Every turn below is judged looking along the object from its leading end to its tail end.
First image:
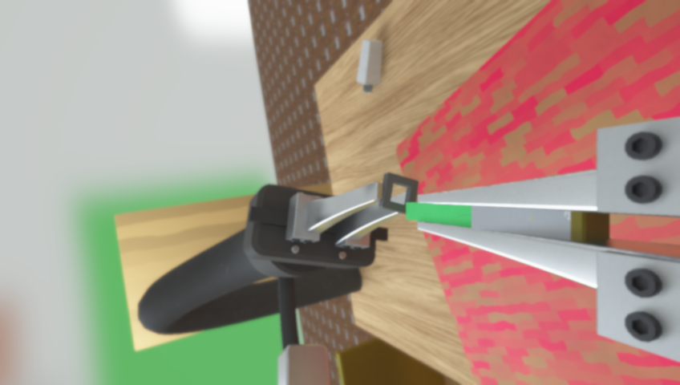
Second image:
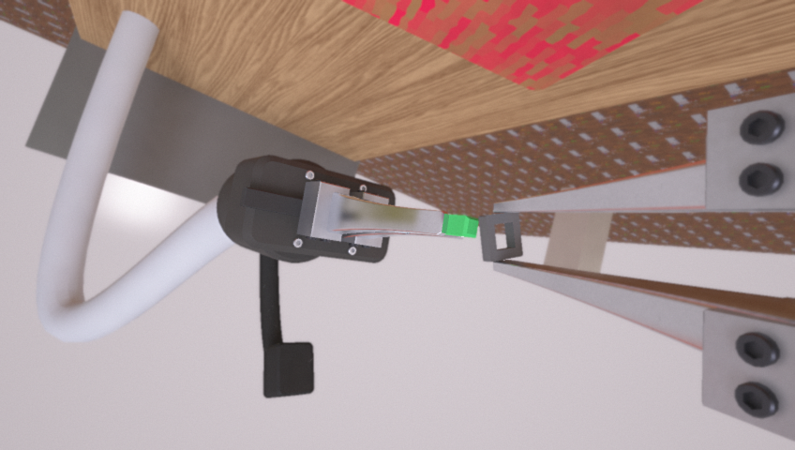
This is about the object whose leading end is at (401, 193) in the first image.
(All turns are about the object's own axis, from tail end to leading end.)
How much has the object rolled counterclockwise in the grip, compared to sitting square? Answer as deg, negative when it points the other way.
-4.3
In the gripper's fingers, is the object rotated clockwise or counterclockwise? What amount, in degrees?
Clockwise, 4.3°
